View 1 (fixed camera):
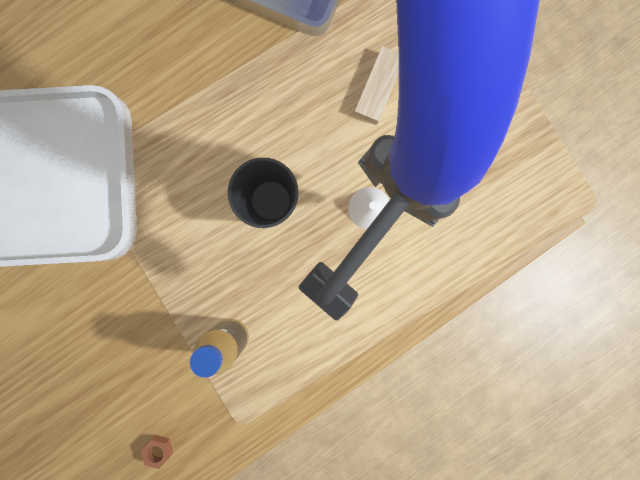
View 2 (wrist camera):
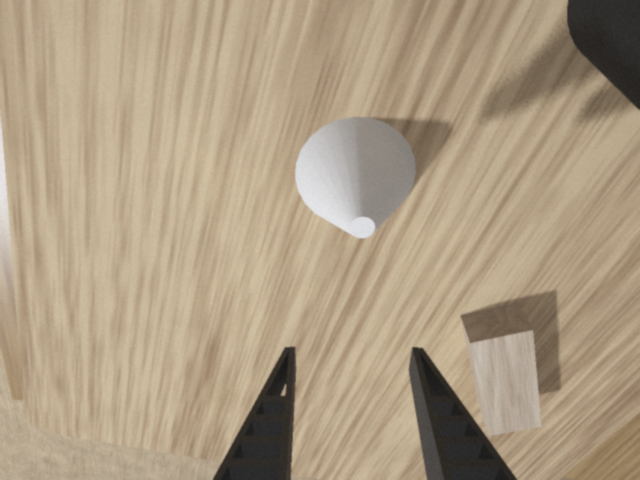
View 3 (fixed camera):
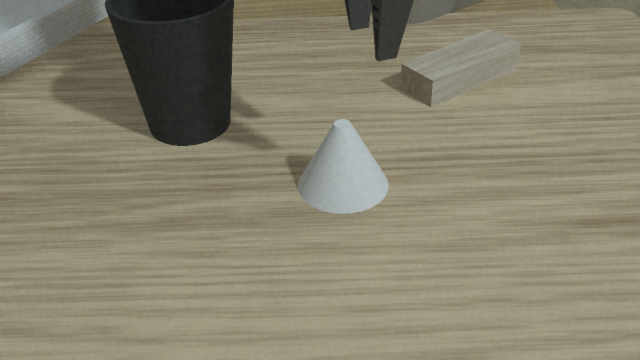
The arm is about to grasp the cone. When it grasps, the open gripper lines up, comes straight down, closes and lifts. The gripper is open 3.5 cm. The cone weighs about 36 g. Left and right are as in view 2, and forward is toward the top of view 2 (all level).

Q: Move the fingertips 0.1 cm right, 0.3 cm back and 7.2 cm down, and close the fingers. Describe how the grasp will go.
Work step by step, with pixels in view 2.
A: Open fingertips: [304, 235] and [384, 235]
Their height above the table: 2.1 cm
Way in: clear.
The fingers overlap it by 0.5 cm from their tips.
They only catch its edge, so the first finger pushes it aside.
Answer: A finger catches its edge, and pushes it aside.

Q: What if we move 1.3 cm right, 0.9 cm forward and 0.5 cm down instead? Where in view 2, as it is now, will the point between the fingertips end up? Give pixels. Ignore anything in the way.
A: [396, 325]

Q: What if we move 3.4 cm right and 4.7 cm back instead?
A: [440, 445]

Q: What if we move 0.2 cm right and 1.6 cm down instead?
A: [355, 321]

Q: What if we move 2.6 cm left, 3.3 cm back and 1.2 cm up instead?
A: [271, 453]
